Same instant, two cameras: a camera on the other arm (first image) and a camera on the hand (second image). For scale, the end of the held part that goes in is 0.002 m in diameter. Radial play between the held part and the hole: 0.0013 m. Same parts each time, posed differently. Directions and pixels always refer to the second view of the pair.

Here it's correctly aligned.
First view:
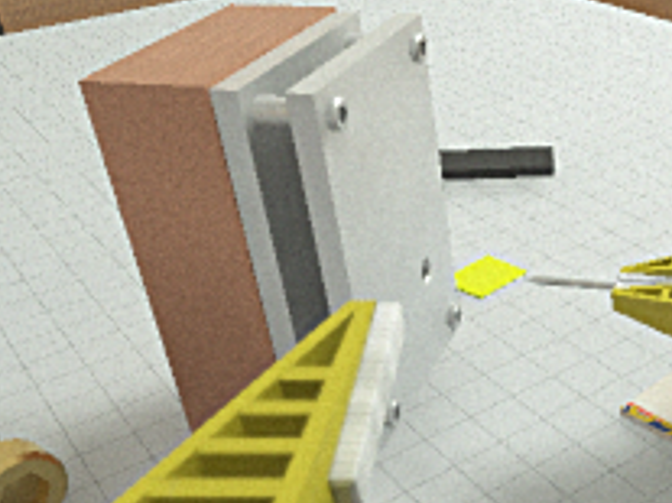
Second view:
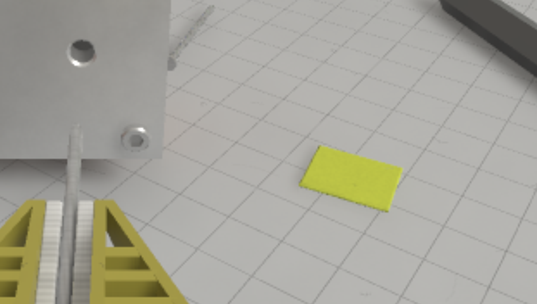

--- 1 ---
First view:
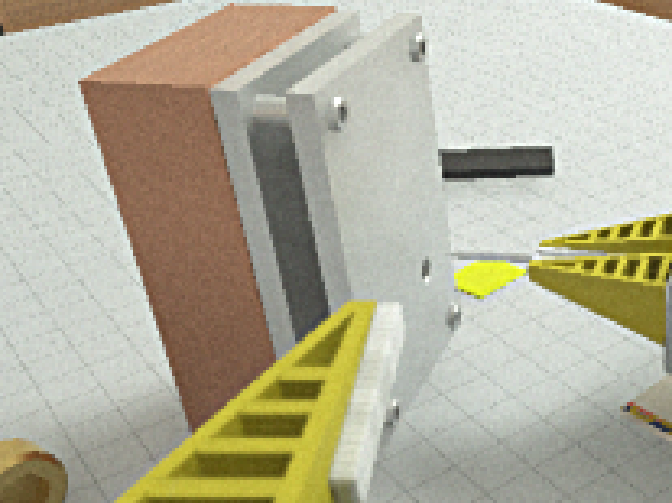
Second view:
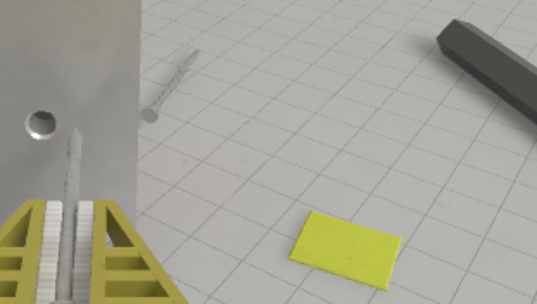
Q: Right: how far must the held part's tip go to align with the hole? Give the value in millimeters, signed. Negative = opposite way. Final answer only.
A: -5.4
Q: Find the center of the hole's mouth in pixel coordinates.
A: [42, 125]
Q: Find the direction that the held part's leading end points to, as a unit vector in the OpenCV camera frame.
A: [-0.01, -0.61, 0.79]

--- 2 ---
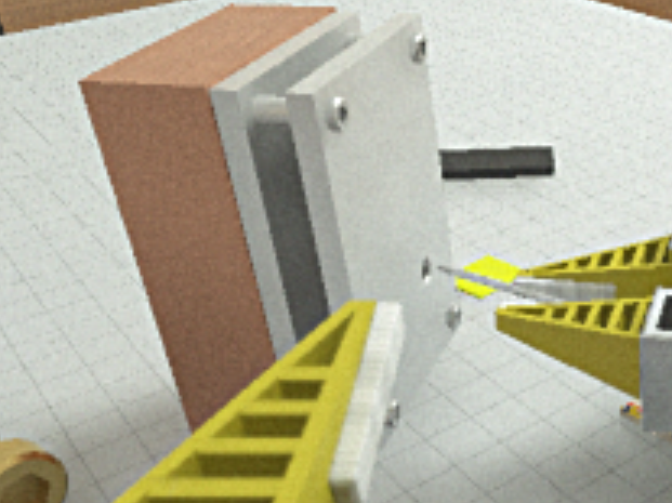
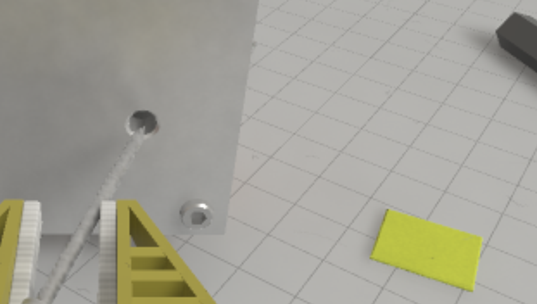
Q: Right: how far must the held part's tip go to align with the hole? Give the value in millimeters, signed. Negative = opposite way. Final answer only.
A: -0.2
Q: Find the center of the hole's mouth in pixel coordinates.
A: [142, 124]
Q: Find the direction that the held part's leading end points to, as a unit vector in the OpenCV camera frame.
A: [0.33, -0.61, 0.72]

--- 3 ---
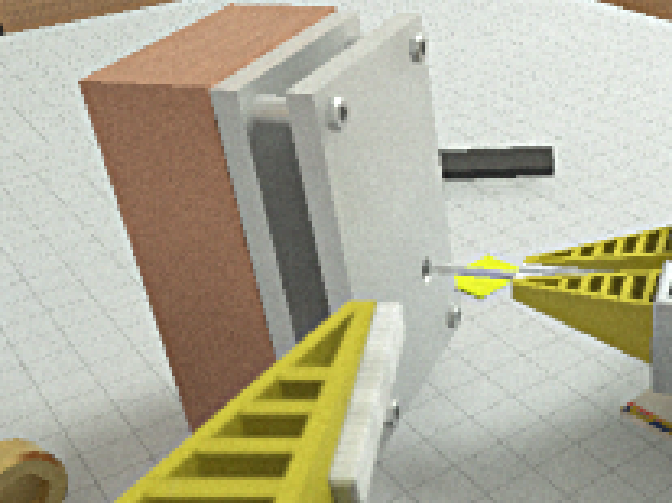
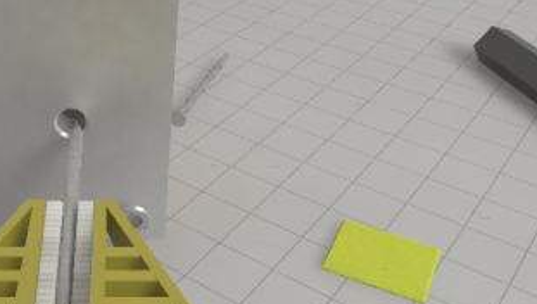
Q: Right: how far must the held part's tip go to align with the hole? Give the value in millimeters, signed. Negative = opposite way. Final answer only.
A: -0.8
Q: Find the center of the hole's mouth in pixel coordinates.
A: [71, 123]
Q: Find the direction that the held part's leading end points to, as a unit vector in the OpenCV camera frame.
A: [0.00, -0.65, 0.76]

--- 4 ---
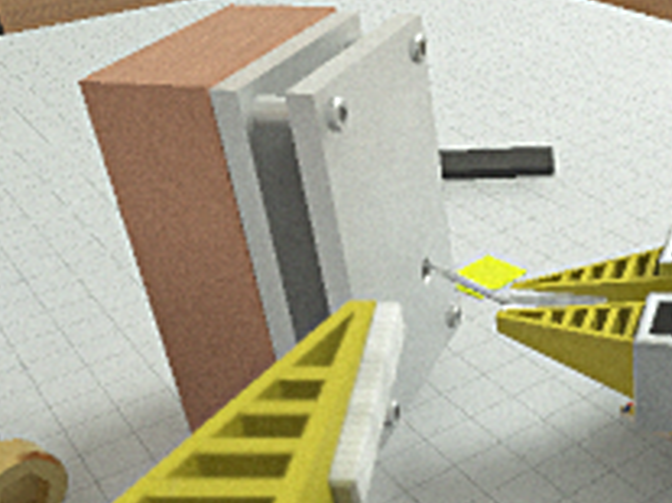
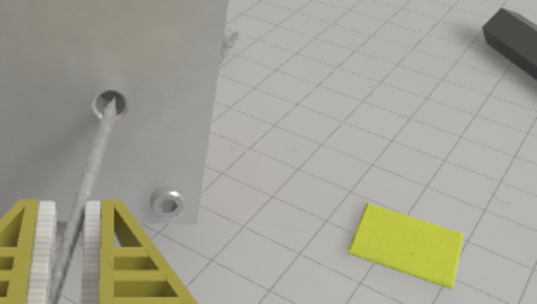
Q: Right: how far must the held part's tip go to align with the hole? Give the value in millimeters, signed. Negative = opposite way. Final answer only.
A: -0.5
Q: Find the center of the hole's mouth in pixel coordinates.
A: [110, 105]
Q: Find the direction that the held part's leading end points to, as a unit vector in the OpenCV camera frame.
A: [0.23, -0.80, 0.55]
